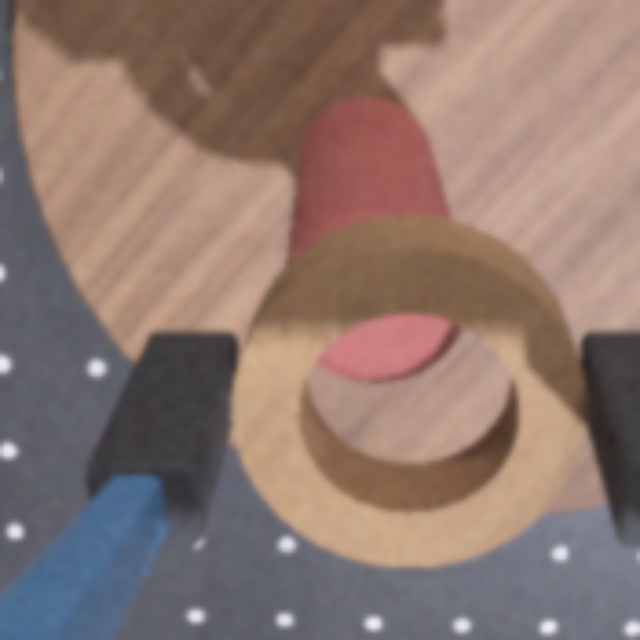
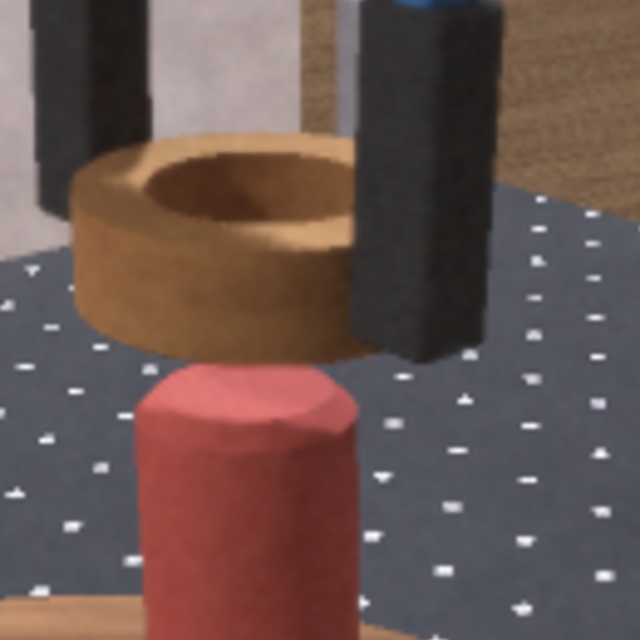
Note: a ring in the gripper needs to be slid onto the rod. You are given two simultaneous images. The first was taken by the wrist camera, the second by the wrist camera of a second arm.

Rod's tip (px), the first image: (377, 305)
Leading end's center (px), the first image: (409, 372)
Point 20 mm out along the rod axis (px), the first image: (384, 389)
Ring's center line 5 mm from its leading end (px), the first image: (409, 394)
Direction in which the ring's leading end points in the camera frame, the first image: [0.00, -0.44, 0.90]
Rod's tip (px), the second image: (245, 389)
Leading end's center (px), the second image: (261, 297)
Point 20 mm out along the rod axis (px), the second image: (238, 155)
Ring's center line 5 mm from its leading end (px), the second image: (261, 241)
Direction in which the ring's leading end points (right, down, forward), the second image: [-0.01, 0.88, 0.47]
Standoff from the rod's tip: 0.0063 m
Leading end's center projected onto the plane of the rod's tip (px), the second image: (262, 367)
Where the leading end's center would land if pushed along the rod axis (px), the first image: (406, 347)
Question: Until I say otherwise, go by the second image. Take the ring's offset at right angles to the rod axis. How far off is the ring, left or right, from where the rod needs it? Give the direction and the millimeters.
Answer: 1.5 mm right
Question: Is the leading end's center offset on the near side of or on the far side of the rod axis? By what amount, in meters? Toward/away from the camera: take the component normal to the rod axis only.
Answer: Far side, 0.0052 m
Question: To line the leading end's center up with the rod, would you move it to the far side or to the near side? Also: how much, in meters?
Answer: Near side, 0.0052 m
